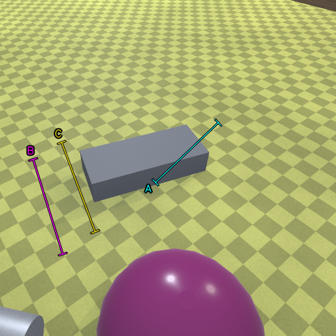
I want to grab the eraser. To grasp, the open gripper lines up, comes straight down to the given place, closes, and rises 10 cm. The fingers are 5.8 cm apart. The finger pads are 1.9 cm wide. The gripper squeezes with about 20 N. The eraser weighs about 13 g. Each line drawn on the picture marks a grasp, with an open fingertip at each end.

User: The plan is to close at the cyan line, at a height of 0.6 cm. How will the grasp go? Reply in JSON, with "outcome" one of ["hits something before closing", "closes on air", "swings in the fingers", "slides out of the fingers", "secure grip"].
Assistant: {"outcome": "hits something before closing"}
